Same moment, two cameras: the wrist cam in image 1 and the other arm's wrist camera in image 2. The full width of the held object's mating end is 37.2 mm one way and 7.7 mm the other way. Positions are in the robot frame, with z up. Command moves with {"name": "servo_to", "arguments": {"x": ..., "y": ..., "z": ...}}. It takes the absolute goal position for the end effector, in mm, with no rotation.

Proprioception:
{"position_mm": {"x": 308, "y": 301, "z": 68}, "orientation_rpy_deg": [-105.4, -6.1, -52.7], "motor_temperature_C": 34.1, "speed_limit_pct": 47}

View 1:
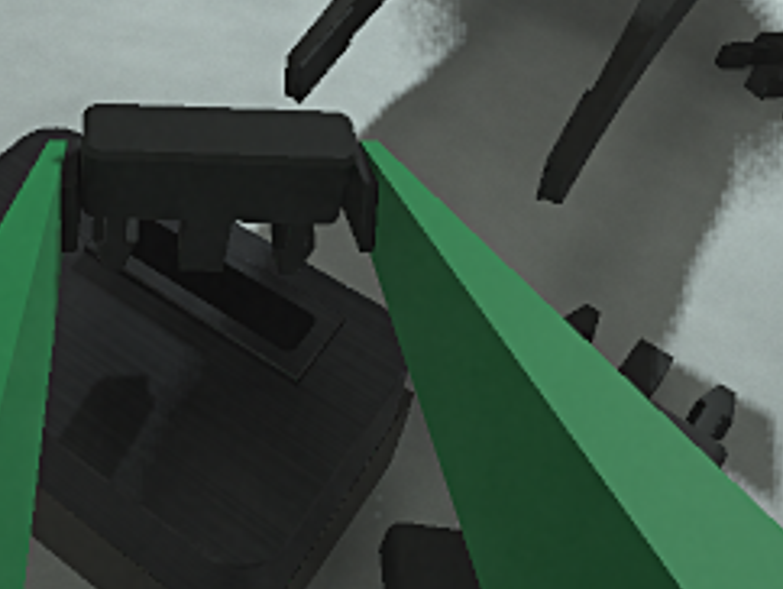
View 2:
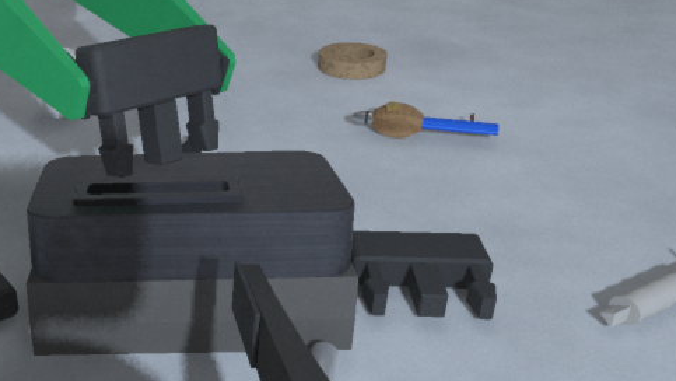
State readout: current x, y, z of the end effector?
{"x": 308, "y": 301, "z": 68}
